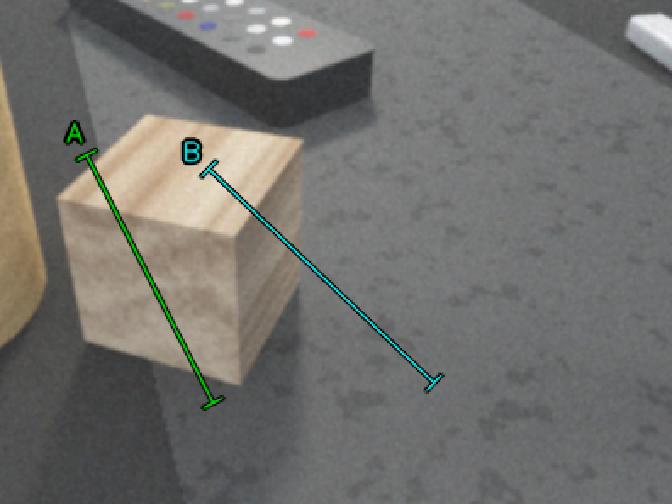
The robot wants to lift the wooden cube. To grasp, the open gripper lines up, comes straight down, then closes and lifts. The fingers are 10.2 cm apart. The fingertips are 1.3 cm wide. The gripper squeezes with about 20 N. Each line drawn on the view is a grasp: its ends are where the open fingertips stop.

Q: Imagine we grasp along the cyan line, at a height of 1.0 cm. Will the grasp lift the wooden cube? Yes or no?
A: No
